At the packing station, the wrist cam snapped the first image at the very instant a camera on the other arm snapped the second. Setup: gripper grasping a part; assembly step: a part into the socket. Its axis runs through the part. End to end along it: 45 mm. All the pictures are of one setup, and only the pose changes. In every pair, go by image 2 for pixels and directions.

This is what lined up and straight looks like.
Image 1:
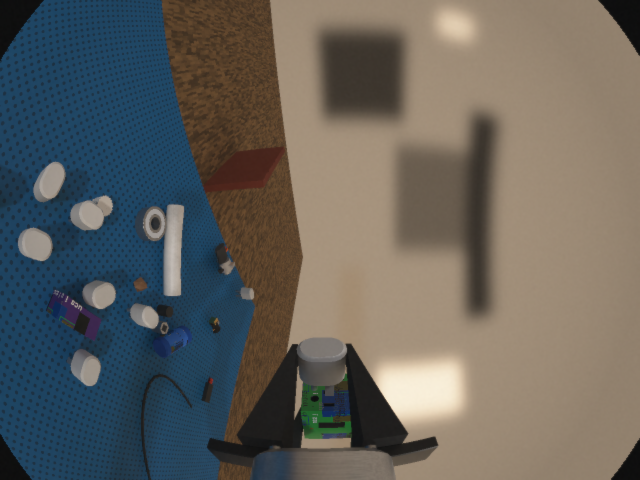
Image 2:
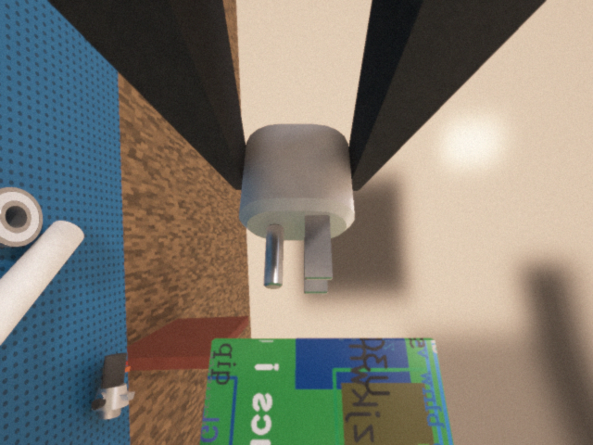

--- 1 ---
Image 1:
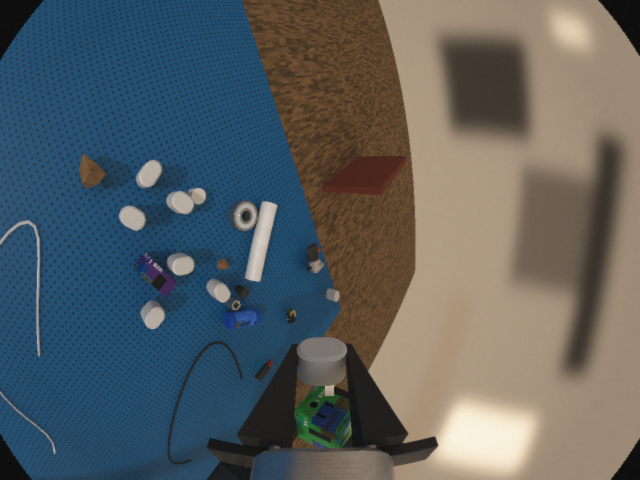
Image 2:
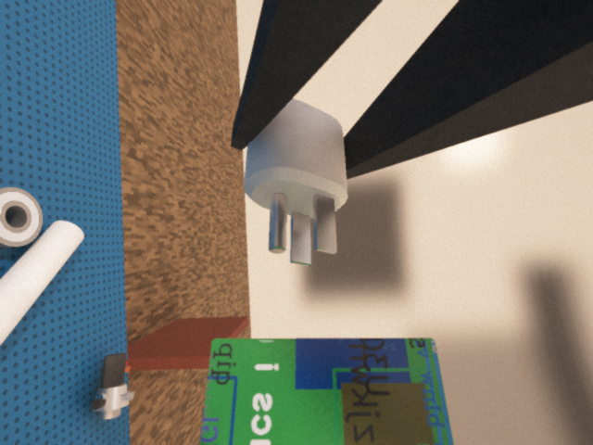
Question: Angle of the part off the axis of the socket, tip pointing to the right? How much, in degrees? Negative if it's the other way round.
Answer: 0
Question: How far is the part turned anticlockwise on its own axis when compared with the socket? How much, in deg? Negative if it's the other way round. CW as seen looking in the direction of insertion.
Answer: 31
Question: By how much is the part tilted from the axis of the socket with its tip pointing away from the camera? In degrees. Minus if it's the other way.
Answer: 2
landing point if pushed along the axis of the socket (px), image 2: x=296, y=346

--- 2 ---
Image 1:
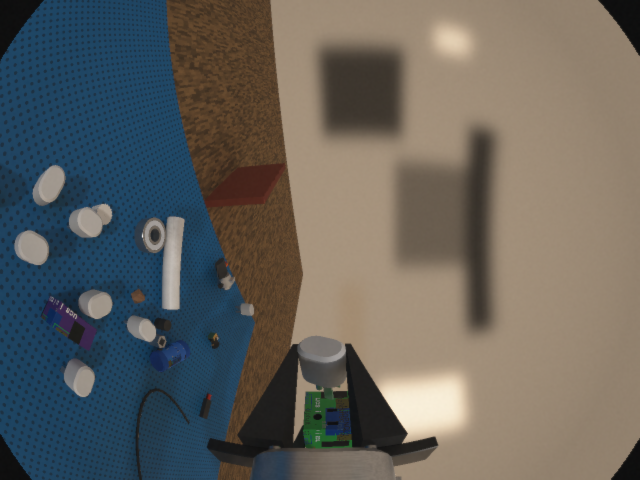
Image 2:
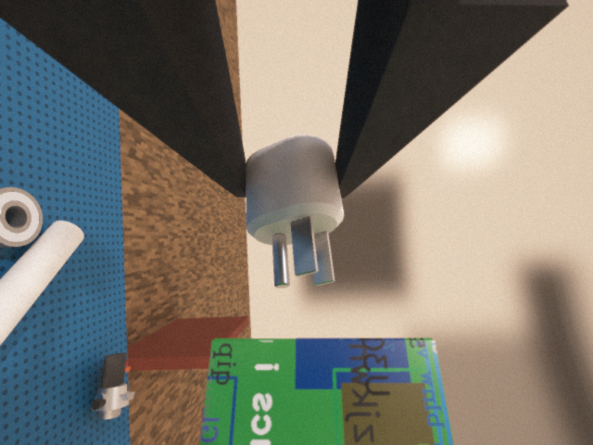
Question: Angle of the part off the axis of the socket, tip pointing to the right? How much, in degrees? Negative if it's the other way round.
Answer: 5
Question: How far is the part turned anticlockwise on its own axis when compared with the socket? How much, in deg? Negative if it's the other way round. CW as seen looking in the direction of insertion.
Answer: -27
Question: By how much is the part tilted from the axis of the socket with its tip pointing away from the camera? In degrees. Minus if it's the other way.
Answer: 1
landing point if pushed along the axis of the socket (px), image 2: x=299, y=350

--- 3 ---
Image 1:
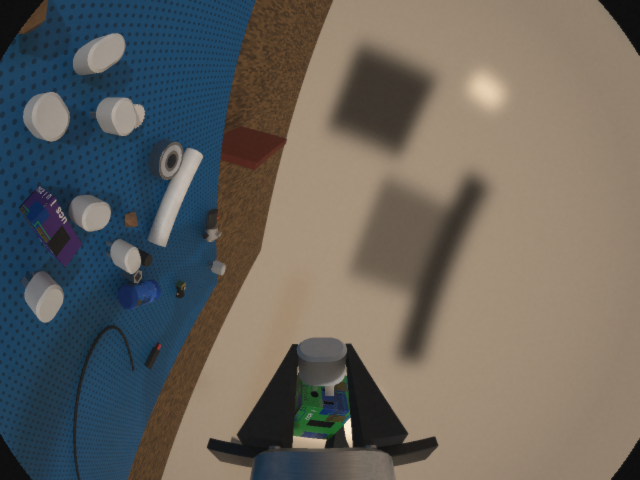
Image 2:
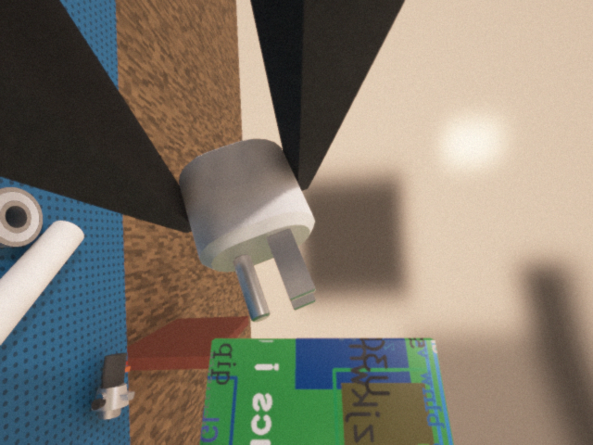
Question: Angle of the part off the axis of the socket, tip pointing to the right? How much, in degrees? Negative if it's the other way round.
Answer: 22
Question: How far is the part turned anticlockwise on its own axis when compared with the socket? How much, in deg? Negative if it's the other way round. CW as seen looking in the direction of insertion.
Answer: -4
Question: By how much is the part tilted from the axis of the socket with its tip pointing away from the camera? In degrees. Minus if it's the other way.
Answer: 0
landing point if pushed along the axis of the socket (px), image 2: x=283, y=345
